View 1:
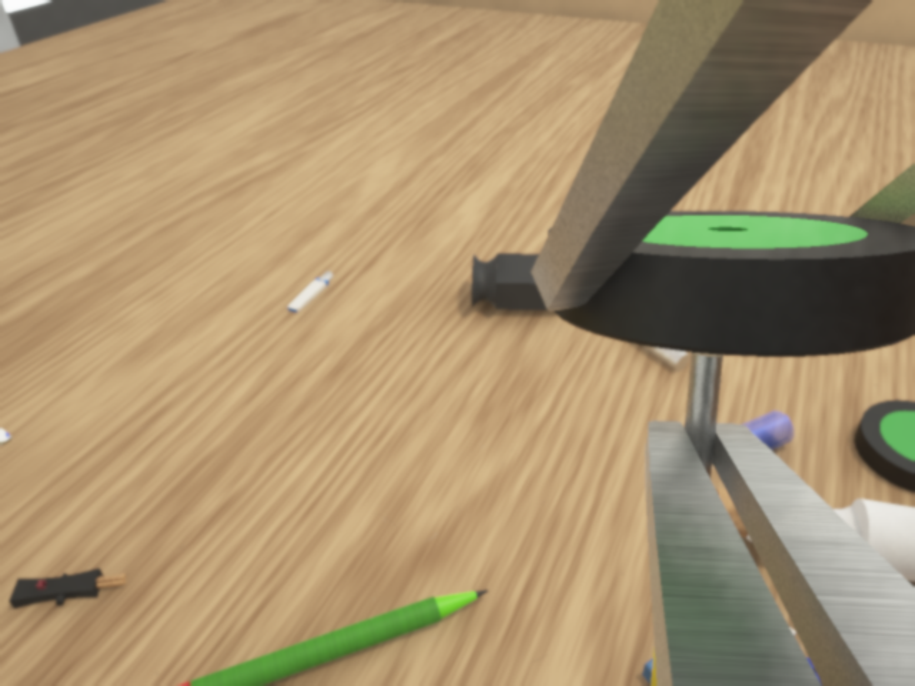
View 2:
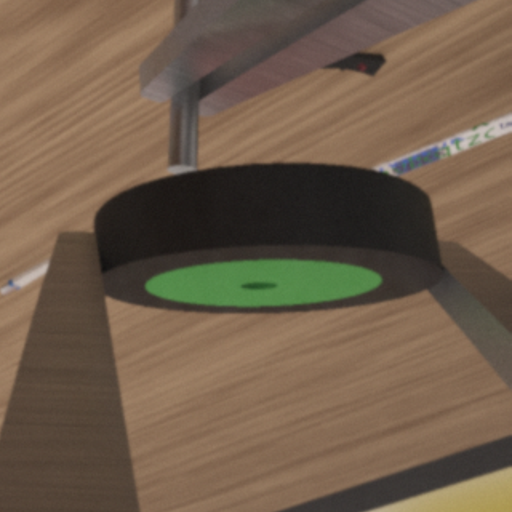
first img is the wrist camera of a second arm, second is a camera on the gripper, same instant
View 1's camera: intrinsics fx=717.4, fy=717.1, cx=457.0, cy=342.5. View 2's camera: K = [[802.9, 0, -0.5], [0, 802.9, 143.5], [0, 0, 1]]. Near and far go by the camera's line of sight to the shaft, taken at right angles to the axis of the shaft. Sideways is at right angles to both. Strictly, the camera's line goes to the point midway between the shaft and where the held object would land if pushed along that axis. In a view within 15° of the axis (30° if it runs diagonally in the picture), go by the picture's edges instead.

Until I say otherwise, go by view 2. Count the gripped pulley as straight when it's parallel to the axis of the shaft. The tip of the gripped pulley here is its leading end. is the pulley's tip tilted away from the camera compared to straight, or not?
yes
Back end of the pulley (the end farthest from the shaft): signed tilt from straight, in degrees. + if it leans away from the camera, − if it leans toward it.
-2°
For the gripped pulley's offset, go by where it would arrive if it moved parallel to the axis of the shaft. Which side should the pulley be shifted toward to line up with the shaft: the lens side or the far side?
the far side
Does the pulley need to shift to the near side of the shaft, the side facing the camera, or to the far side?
far
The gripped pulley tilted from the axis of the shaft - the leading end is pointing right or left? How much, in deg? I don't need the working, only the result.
Left, 5°
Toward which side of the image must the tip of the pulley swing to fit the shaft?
Right
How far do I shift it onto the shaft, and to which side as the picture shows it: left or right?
11 mm to the left
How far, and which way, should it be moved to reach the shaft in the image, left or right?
11 mm left
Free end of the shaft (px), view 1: (707, 353)
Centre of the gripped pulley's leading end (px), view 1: (721, 307)
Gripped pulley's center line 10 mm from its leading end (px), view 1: (727, 236)
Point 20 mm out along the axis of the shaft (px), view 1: (719, 227)
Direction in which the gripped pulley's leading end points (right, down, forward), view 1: [0.03, 0.96, 0.28]
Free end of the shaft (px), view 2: (182, 170)
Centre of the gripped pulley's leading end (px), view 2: (252, 215)
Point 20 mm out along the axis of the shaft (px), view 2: (178, 287)
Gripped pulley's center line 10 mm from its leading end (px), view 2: (258, 279)
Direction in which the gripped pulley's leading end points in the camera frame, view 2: [0.03, -0.93, 0.36]
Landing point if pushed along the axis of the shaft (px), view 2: (253, 156)
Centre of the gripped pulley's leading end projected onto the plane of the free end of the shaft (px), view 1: (715, 373)
